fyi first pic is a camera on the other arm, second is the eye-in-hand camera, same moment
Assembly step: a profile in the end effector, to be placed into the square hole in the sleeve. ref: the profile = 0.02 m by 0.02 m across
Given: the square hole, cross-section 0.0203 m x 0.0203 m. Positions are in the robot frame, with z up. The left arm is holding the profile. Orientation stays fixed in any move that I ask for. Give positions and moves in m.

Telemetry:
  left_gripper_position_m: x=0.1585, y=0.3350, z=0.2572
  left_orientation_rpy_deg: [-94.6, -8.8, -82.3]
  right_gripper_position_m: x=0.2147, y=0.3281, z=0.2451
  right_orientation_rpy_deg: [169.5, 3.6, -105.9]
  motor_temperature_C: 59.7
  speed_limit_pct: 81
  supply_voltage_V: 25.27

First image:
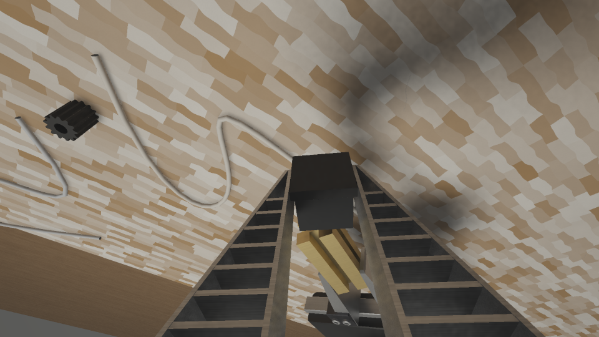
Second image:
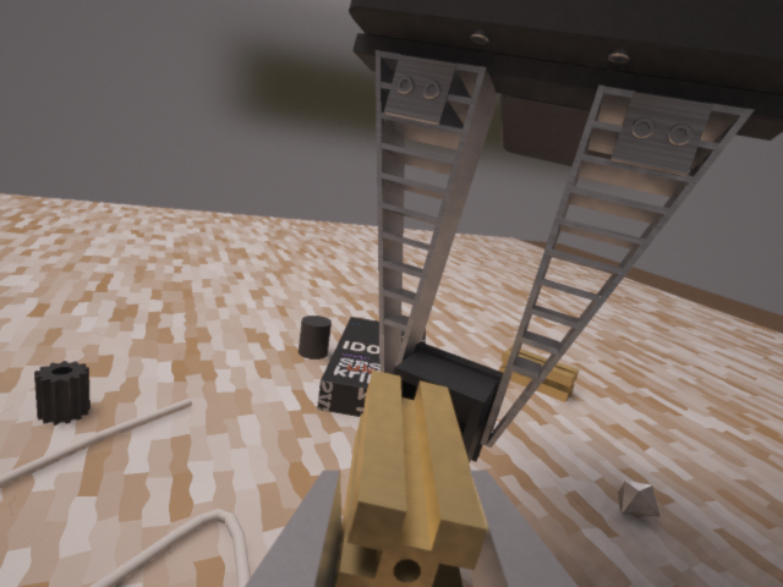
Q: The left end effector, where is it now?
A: x=0.1585, y=0.3350, z=0.2572
